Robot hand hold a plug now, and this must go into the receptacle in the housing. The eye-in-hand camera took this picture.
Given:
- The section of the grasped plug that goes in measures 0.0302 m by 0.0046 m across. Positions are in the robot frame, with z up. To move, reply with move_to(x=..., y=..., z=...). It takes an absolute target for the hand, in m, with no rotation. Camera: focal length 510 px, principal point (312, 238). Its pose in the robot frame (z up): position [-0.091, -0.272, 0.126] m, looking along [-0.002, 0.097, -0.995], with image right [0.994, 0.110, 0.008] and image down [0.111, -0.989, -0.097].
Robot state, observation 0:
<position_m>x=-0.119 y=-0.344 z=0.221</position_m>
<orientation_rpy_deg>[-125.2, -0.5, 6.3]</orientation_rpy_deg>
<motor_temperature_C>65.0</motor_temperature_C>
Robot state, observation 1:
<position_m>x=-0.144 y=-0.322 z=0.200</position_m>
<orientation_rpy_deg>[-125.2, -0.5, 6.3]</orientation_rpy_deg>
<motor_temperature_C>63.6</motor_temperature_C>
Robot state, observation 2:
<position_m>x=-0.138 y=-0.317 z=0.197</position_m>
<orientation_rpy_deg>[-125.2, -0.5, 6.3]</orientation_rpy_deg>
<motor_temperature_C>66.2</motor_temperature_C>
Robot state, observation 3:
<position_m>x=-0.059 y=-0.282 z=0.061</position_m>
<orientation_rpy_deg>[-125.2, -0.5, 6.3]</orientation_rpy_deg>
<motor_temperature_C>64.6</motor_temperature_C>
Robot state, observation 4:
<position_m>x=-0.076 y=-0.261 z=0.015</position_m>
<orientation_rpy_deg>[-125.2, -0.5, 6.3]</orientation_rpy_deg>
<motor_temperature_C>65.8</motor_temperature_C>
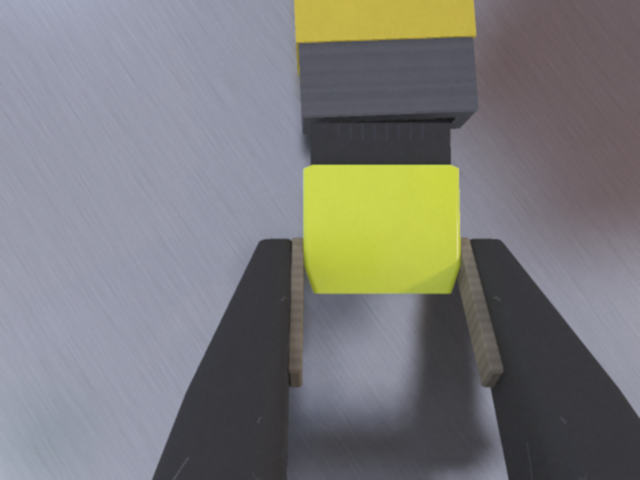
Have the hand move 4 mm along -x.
move_to(x=-0.080, y=-0.261, z=0.015)
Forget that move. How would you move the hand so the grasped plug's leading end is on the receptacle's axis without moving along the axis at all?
move_to(x=-0.074, y=-0.261, z=0.011)
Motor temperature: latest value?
65.8 C
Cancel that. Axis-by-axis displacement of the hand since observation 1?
x=0.068 y=0.061 z=-0.185
